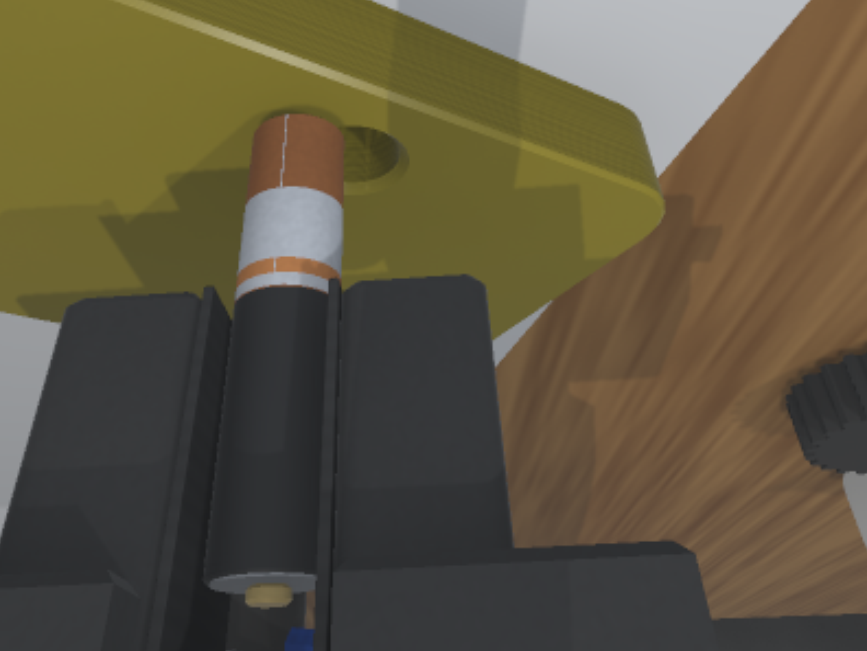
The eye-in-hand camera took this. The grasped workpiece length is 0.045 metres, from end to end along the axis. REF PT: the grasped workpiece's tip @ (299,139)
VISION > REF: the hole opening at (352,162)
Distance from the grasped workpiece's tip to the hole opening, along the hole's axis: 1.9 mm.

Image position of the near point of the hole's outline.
(354,132)
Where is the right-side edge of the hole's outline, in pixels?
(399,164)
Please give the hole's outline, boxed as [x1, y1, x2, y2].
[303, 132, 399, 189]
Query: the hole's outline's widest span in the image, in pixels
96 px
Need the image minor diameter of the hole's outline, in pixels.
57 px
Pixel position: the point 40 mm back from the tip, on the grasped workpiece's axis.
(273,528)
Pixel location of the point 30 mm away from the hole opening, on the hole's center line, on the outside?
(346,406)
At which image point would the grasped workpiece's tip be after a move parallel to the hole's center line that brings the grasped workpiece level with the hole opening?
(300,126)
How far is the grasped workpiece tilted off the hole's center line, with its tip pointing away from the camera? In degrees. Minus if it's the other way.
-2
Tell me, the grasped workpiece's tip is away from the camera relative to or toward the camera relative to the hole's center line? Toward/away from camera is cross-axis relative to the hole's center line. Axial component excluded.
Toward
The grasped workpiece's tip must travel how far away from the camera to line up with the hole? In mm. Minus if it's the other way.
6.6
